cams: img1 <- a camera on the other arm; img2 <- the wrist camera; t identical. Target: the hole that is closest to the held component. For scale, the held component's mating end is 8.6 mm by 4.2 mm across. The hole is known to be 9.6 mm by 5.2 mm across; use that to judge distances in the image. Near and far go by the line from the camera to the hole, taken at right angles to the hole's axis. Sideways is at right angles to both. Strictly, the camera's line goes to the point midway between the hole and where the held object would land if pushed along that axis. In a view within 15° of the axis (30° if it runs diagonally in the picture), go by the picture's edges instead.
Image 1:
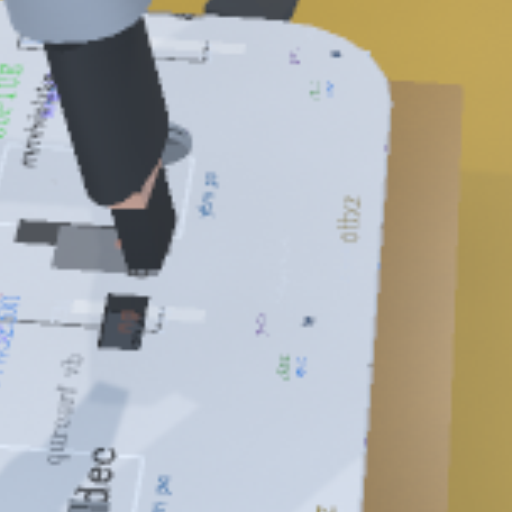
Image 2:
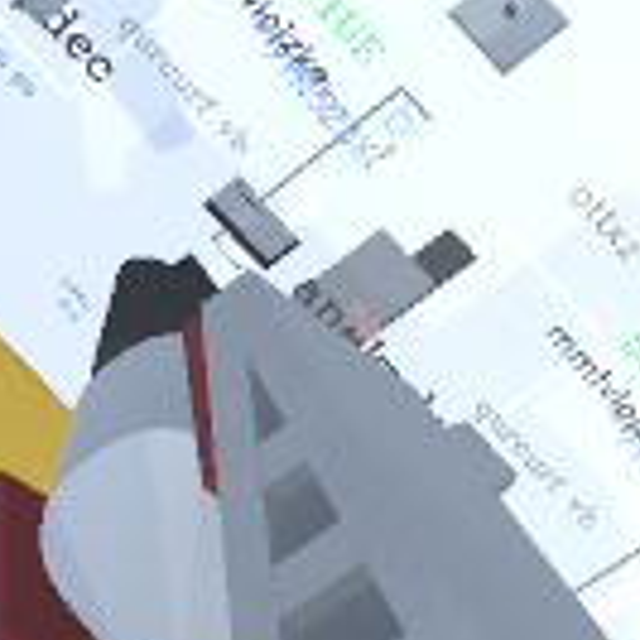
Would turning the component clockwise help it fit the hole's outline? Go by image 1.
No.

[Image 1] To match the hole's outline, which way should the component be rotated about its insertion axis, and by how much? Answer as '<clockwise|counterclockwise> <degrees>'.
counterclockwise 6

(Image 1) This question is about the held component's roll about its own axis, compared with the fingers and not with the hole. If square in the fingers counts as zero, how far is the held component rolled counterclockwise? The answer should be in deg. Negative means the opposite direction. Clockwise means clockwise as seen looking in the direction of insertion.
-6

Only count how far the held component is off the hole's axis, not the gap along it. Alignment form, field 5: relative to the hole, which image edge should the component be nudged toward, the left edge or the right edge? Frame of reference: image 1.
Left edge

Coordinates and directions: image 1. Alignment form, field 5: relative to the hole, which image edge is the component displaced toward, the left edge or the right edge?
Right edge

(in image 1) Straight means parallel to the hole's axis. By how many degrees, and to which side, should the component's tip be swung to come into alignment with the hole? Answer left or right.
11 degrees, left
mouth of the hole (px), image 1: [123, 321]
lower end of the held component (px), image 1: [152, 245]
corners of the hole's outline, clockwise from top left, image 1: [107, 293], [149, 296], [139, 350], [96, 347]
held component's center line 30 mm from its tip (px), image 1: [96, 37]
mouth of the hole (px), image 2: [251, 223]
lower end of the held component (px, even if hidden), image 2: [200, 297]
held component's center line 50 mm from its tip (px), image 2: [172, 524]
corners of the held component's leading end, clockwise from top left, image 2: [158, 275], [191, 252], [242, 318], [209, 341]
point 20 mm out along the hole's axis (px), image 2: [216, 309]
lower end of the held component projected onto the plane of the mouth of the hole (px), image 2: [224, 243]
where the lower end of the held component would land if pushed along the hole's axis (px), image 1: [154, 325]
